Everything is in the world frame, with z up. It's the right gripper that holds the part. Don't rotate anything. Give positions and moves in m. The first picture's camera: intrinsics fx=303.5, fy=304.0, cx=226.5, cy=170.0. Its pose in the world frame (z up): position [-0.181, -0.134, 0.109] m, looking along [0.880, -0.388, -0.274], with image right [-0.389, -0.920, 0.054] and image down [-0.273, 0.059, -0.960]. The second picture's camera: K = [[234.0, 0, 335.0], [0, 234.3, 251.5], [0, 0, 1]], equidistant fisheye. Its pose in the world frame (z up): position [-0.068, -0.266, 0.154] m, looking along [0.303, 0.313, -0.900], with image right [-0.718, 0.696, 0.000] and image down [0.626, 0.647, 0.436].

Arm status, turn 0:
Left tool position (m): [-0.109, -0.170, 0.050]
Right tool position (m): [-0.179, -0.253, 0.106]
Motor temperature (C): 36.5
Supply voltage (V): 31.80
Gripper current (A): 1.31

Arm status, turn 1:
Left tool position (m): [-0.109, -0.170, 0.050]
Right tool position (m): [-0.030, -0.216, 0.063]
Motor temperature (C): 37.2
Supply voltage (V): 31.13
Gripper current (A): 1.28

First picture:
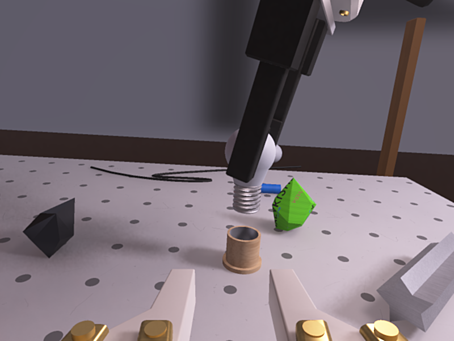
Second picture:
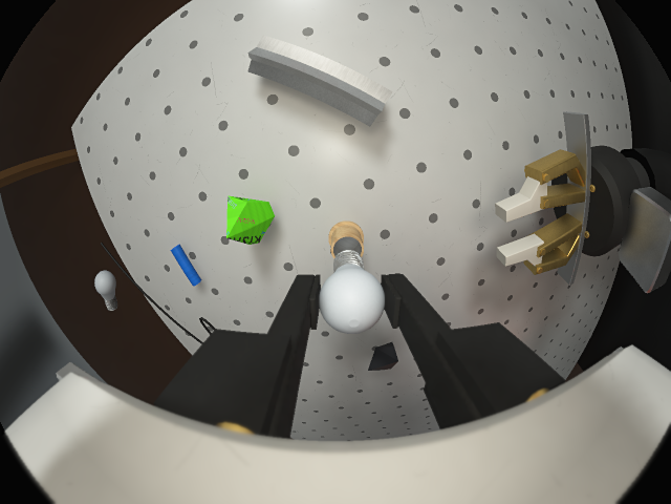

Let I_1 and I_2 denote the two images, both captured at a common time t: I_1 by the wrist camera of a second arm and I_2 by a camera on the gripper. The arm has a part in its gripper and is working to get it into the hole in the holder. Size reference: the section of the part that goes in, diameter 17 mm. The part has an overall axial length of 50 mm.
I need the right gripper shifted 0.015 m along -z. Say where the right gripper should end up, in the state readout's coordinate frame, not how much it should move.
[-0.030, -0.216, 0.048]

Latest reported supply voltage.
31.13 V

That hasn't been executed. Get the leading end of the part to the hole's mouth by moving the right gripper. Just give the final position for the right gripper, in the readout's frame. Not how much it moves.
[-0.030, -0.216, 0.047]
